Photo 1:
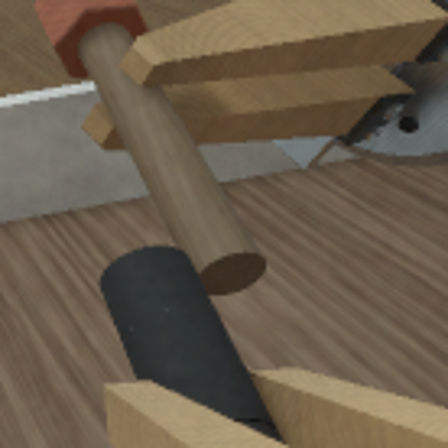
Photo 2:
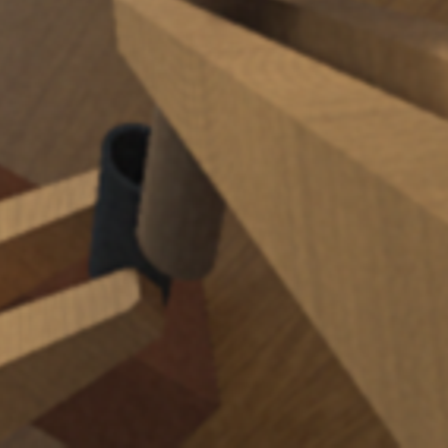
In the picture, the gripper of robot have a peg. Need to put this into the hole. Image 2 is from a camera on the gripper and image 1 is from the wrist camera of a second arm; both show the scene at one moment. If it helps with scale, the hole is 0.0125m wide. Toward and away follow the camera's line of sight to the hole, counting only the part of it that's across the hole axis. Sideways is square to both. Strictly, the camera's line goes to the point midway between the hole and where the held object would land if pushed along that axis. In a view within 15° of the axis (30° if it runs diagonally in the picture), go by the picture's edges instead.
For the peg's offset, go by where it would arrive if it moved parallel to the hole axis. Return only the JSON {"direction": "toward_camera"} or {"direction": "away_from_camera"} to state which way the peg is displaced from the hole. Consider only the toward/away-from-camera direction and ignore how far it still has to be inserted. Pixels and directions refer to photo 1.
{"direction": "away_from_camera"}

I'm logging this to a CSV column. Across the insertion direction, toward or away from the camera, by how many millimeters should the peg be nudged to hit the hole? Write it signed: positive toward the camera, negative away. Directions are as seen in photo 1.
10

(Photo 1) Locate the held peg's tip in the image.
(231, 274)

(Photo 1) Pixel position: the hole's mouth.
(144, 274)

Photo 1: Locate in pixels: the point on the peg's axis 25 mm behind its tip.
(173, 170)

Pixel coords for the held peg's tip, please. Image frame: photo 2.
(175, 243)

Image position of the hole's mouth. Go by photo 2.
(145, 158)

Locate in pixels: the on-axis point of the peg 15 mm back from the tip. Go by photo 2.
(186, 181)

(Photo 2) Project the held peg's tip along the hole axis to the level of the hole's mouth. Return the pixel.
(175, 245)

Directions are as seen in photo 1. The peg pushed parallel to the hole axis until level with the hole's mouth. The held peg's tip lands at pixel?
(232, 277)
